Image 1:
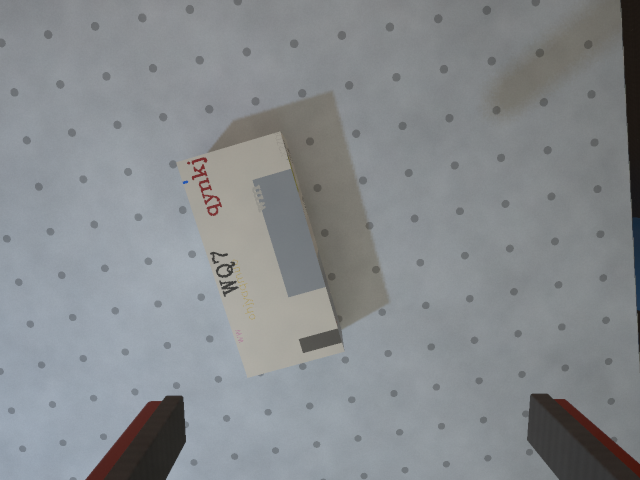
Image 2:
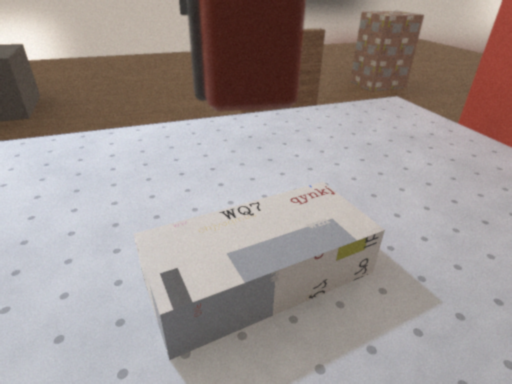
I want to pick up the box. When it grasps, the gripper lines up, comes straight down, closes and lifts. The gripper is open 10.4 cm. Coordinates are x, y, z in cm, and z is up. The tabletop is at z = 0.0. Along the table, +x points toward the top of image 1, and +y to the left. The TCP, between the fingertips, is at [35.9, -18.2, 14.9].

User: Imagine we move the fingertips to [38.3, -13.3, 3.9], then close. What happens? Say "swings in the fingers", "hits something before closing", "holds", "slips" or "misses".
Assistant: misses
